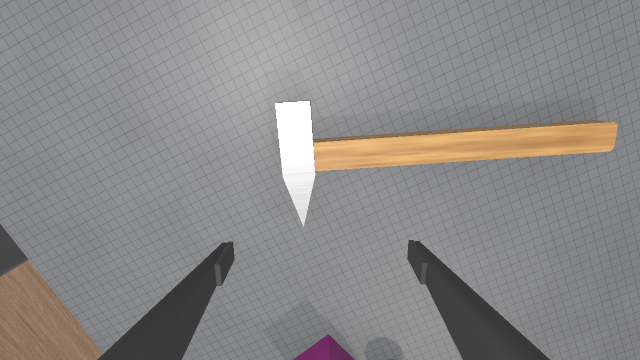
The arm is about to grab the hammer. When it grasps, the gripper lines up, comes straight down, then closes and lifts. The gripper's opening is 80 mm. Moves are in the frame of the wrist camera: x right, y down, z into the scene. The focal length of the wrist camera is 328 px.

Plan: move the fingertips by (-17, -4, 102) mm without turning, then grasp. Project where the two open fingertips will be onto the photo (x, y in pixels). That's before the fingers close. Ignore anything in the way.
(247, 216) and (350, 215)

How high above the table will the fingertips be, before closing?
31 mm

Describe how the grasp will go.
The fingers miss it, and close on air.
